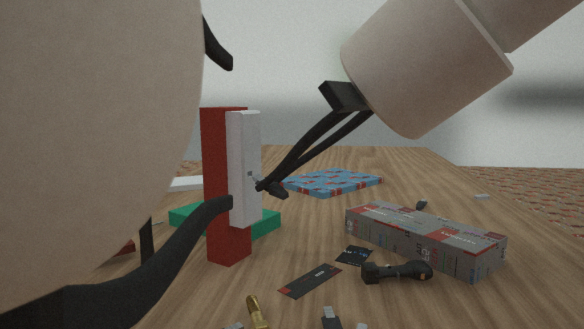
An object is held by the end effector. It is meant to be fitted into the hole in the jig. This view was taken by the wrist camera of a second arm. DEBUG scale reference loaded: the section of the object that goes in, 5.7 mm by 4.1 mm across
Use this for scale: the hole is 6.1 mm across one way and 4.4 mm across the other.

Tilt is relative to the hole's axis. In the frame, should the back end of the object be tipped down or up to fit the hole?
up
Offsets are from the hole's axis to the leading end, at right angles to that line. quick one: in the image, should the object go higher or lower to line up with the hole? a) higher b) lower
a
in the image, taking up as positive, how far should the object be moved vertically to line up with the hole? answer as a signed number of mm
+1.5 mm
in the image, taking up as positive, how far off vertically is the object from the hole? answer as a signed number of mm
-1.5 mm
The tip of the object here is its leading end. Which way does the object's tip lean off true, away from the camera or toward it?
Away
